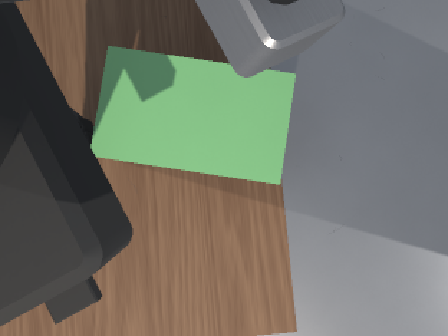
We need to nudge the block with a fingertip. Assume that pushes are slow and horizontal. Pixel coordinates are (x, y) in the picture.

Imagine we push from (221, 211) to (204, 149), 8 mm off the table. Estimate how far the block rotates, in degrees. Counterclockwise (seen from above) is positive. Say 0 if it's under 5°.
0
